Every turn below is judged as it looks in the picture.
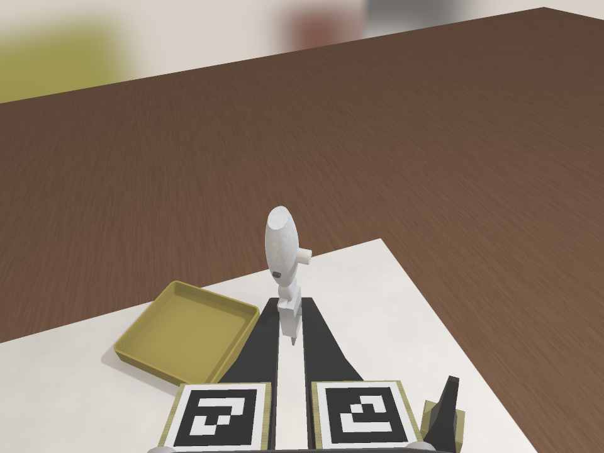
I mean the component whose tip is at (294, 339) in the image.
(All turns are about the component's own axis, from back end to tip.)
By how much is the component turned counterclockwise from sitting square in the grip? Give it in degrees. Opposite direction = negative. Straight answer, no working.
-16

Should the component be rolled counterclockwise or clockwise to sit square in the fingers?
Counterclockwise
